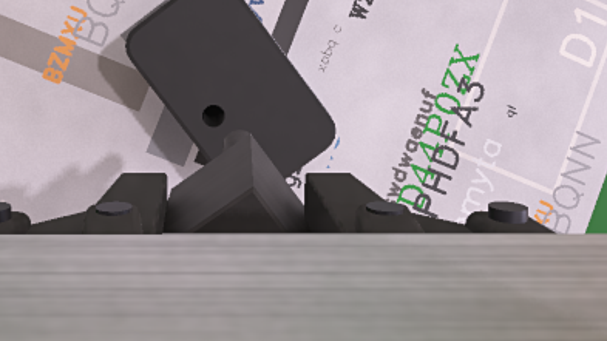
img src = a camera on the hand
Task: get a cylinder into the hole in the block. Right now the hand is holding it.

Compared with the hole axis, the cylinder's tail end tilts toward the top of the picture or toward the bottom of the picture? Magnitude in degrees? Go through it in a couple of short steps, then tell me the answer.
Tip at (239, 144)
50 mm back along its center line: (239, 225)
If it were straight, that would be at (256, 204)
The difference has a component of 21.6 px toward the bottom of the picture
At about 6.06 px/mm, that's 21.6 / 6.06 = 3.6 mm
Its tail end leans asin(3.6 / 50) = 4° that way, so its tip points toward the top of the picture
So: 4° down

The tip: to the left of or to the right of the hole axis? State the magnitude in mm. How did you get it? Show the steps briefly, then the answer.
Tip at (239, 144), hole at (213, 116)
Gap along the axis ≈ 83.5 mm
Pushed straight in, it lands at (226, 98)
Its miss has a component of 12.8 px right
Scale that way ≈ 2.88 px/mm
Offset = 12.8 / 2.88 = 4.4 mm
So: 4.4 mm right

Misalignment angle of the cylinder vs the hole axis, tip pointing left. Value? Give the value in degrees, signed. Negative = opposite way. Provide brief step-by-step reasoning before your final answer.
Tip at (239, 144)
50 mm back along its center line: (239, 225)
If it were straight, that would be at (256, 204)
The difference has a component of 17.1 px left
At about 6.24 px/mm, that's 17.1 / 6.24 = 2.7 mm
Its tail end leans asin(2.7 / 50) = 3° that way, so its tip points right
So: -3

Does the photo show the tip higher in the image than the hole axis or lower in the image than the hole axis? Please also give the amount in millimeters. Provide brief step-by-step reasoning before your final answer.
Tip at (239, 144), hole at (213, 116)
Gap along the axis ≈ 83.5 mm
Pushed straight in, it lands at (226, 98)
Its miss has a component of 17.1 px toward the top of the picture
Scale that way ≈ 2.84 px/mm
Offset = 17.1 / 2.84 = 6.0 mm
So: 6.0 mm higher
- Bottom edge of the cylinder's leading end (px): (239, 157)
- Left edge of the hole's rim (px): (202, 116)
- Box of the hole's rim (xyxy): [202, 104, 225, 127]
